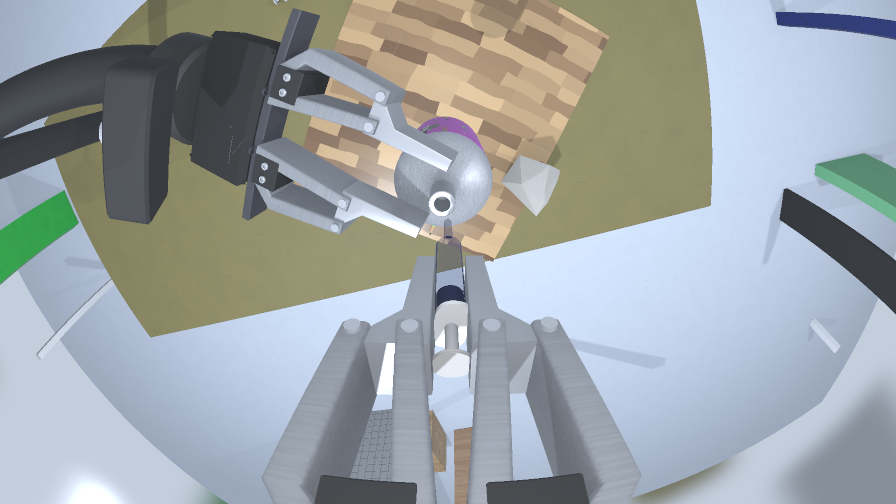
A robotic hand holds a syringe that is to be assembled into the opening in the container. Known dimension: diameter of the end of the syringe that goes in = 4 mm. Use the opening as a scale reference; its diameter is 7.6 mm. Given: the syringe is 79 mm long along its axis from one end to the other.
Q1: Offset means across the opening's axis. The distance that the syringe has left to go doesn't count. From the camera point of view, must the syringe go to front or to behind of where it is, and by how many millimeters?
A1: To front, 8 mm

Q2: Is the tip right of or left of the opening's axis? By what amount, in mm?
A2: 3 mm right

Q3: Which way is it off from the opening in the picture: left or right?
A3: Right

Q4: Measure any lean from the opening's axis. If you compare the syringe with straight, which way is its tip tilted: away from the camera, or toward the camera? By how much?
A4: Toward the camera, 8 degrees

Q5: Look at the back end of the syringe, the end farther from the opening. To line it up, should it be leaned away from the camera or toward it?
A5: Toward it

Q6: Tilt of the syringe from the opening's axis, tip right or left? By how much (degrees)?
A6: 1 degree left

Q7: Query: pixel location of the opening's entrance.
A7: (442, 204)

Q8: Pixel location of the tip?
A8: (447, 221)

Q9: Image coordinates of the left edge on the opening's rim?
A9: (433, 204)

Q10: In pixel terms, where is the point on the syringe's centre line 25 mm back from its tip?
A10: (448, 254)

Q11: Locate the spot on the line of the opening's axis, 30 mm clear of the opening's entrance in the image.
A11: (440, 231)

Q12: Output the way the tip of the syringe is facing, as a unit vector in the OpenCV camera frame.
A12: [-0.02, -0.61, 0.79]

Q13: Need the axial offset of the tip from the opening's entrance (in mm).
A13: 1

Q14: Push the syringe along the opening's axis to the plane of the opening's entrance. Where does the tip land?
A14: (447, 220)
